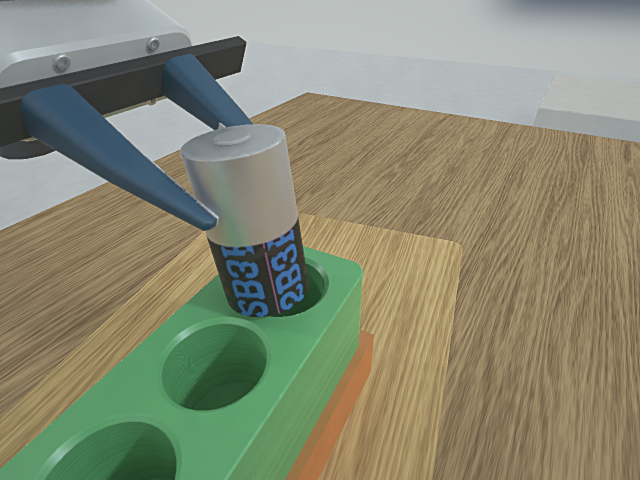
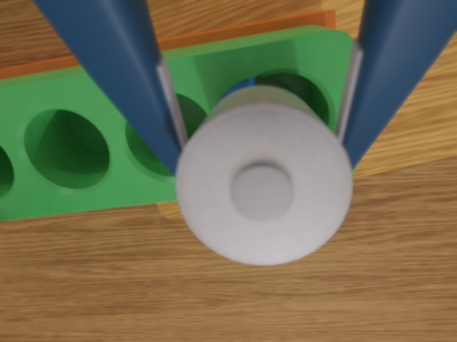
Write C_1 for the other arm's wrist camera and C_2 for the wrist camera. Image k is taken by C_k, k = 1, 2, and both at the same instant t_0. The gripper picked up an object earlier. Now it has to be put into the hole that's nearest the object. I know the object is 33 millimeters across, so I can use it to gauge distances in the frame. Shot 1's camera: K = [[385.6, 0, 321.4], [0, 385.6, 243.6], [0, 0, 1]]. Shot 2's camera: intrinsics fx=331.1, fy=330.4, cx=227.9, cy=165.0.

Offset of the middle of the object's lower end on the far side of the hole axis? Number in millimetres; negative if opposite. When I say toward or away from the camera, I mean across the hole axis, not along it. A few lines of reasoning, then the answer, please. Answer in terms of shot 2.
Shot 2: leading end at (259, 123), hole at (281, 122)
Shot 1: leading end at (268, 288), hole at (282, 282)
Let g be the gap along the axis, d the offset away from shot 2's camera, and s the offset to the right in shot 2
s ≈ -8.1 mm
In shot 2 it looks -1.8 mm out along the axis: 0.31 g + 0.95 d + 0.1 s = -1.8
In shot 1 it looks -1.6 mm out along the axis: 0.75 g - 0.37 d + 0.55 s = -1.6
Solving: g = 2.8 mm, d = -2.0 mm
Final answer: -2.0
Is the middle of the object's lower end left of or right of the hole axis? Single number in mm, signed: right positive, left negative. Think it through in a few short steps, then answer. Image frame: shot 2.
Leading end at (259, 123), hole at (281, 122)
Gap along the axis ≈ 2.8 mm
Pushed straight in, it lands at (259, 121)
Its miss has a component of 22.2 px left
Scale that way ≈ 2.76 px/mm
Offset = 22.2 / 2.76 = 8.0 mm
Final answer: -8.0
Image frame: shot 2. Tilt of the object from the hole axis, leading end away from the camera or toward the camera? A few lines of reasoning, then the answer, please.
If it were straight, the object would be seen about 18° from end-on
It's seen about 12° from end-on
Its rear end leans 18 - 12 = 6° toward the camera, so its leading end points away from the camera
Final answer: Away
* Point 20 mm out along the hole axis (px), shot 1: (278, 244)
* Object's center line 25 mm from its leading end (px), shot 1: (255, 236)
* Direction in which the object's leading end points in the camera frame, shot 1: [0.10, 0.83, 0.55]
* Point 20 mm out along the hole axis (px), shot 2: (287, 141)
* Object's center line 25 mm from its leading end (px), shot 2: (260, 141)
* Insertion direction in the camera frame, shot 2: [0.06, -0.42, 0.91]
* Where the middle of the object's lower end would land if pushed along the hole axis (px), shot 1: (268, 293)
